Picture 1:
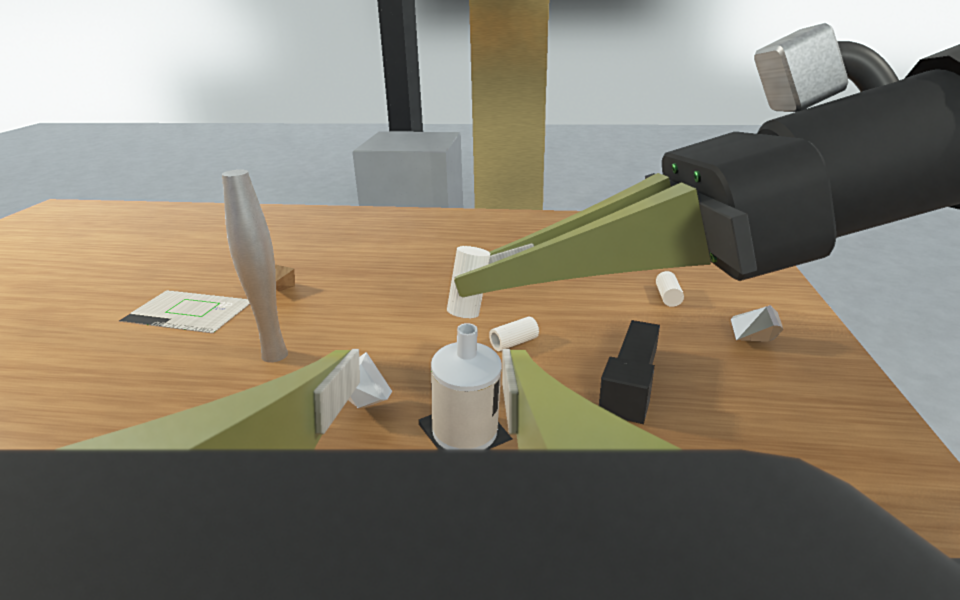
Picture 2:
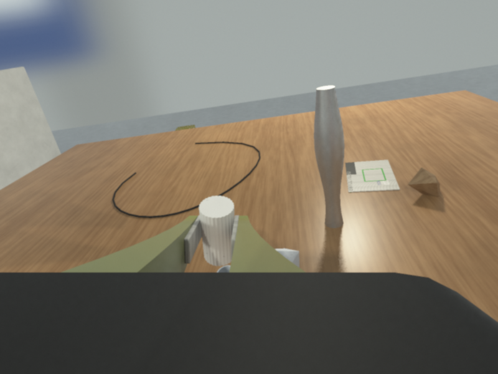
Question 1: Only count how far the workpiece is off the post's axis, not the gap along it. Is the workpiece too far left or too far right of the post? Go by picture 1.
left
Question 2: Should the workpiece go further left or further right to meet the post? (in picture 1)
right
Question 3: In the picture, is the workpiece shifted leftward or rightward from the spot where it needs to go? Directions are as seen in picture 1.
It's shifted leftward.
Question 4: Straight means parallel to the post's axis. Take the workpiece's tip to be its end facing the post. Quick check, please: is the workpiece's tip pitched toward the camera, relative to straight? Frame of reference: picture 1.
Yes
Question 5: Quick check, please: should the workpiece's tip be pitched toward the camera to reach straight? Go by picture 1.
No
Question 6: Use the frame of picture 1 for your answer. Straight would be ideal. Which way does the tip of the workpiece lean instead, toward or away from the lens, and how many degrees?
Toward the lens, 14°
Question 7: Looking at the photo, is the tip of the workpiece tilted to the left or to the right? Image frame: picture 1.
To the left.
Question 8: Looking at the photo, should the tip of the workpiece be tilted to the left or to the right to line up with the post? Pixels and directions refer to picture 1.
To the right.
